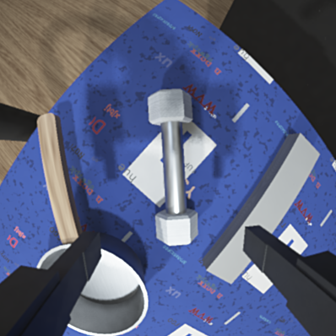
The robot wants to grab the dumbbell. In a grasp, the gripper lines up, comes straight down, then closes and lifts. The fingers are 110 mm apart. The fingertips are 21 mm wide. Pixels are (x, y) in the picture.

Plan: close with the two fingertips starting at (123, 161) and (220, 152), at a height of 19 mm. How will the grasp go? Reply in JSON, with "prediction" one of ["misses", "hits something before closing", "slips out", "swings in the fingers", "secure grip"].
{"prediction": "secure grip"}
